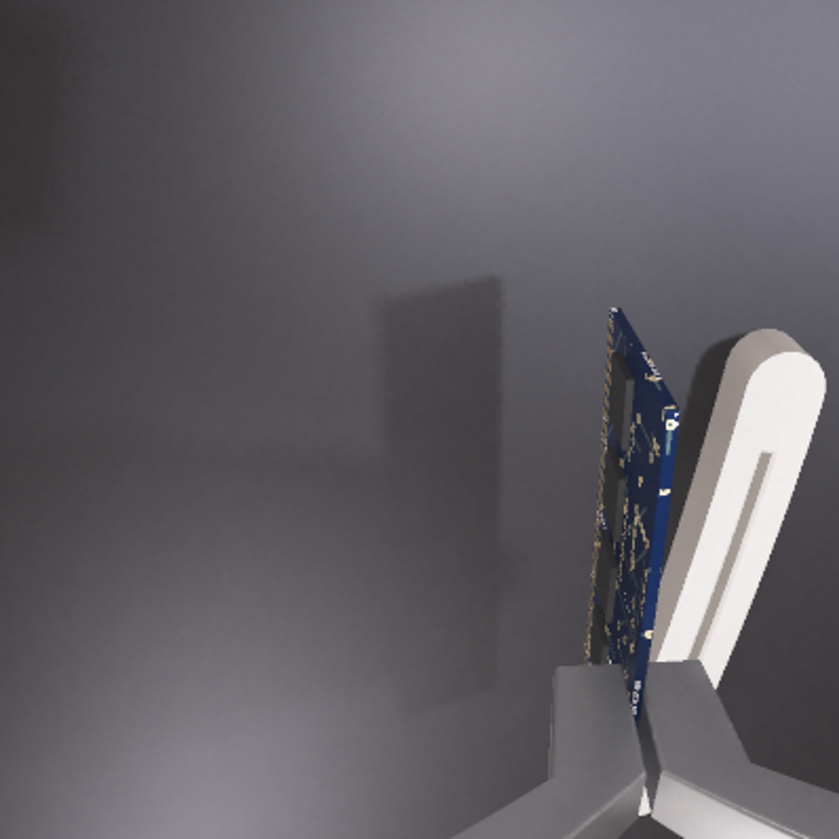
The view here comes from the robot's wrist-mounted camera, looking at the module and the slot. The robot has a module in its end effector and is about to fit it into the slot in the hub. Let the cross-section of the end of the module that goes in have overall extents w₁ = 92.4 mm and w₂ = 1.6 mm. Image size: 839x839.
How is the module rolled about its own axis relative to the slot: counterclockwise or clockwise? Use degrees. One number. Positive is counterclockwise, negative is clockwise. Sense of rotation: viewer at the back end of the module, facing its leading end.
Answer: 9

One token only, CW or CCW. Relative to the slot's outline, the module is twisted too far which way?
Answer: CCW

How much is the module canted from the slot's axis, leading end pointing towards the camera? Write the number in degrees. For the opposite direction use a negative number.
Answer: 0

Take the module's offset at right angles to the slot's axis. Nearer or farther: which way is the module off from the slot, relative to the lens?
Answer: Nearer
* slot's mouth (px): [697, 650]
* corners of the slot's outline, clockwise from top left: [759, 461], [770, 462], [643, 790], [634, 790]
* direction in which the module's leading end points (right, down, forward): [0.01, -0.33, 0.94]
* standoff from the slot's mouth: 17.1 mm
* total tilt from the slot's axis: 0°
